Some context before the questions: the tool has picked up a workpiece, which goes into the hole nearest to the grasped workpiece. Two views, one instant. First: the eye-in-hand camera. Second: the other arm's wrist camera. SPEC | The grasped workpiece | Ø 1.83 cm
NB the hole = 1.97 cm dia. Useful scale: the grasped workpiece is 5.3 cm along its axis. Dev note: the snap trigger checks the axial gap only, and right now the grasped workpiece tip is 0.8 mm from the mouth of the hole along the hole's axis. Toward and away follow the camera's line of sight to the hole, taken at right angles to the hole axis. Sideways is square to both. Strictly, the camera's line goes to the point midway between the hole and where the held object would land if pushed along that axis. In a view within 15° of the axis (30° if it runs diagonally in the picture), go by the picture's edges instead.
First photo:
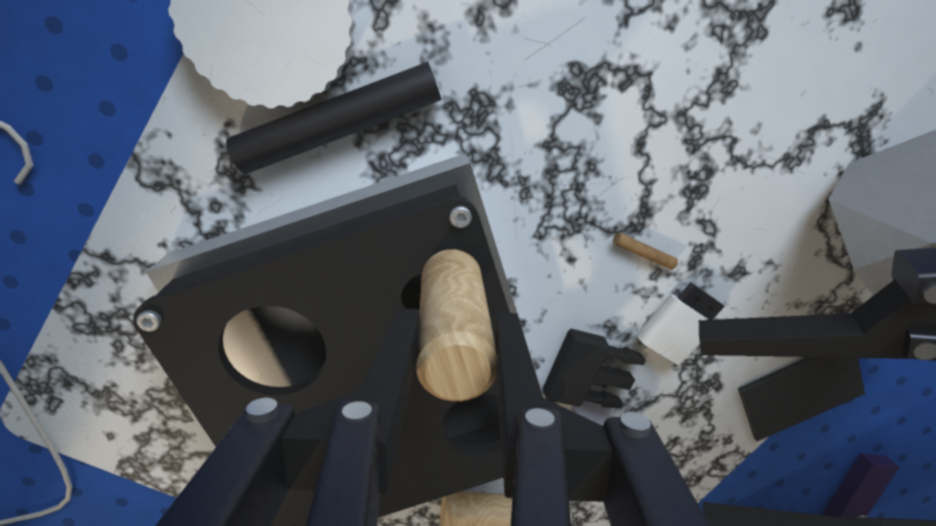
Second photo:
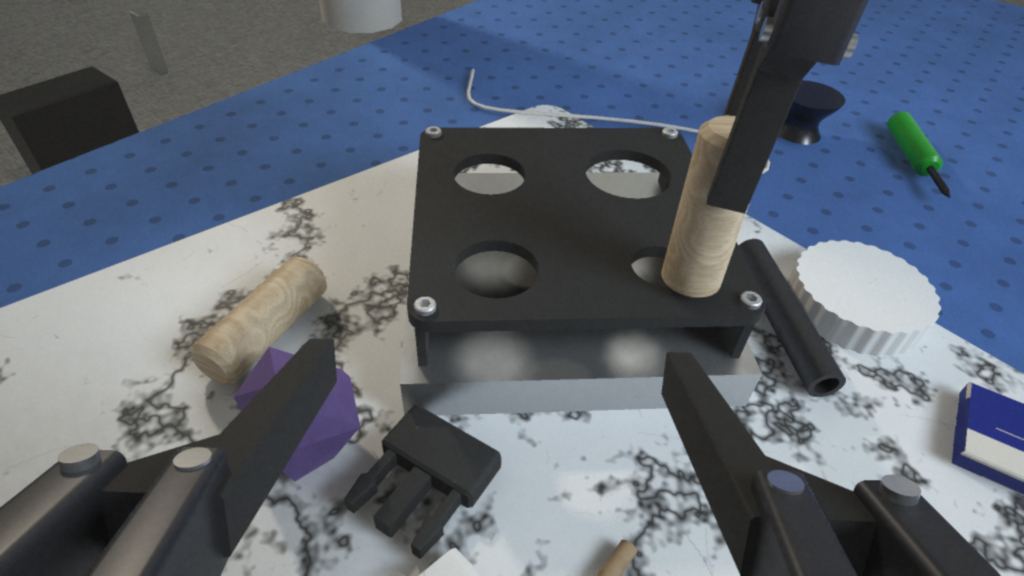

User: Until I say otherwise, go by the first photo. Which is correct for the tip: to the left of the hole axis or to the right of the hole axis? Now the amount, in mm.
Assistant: Right, 7.4 mm

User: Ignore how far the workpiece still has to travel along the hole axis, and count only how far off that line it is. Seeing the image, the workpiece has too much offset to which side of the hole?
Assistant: The right

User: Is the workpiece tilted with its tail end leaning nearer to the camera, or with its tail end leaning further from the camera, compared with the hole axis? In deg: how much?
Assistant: Further, 0.2°

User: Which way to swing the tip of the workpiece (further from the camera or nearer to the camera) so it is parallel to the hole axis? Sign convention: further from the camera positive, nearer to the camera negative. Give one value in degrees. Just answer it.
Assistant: 0.2

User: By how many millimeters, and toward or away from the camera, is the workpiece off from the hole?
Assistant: 8.3 mm toward the camera.

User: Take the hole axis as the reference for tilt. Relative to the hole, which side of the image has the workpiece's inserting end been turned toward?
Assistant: Right

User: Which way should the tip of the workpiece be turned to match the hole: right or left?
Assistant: Left
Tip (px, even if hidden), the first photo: (451, 274)
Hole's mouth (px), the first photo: (431, 300)
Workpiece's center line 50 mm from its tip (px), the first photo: (457, 365)
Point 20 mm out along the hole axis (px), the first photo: (434, 331)
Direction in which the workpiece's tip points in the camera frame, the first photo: [-0.06, -0.39, 0.92]
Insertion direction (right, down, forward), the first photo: [-0.10, -0.38, 0.92]
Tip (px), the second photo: (689, 282)
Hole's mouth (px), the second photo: (661, 265)
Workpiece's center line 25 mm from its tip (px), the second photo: (709, 216)
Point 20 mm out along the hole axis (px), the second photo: (675, 216)
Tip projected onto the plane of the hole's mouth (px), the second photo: (688, 284)
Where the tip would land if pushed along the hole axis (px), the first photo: (451, 273)

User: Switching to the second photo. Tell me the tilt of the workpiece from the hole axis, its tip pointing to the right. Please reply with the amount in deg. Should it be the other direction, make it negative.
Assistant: 0.9
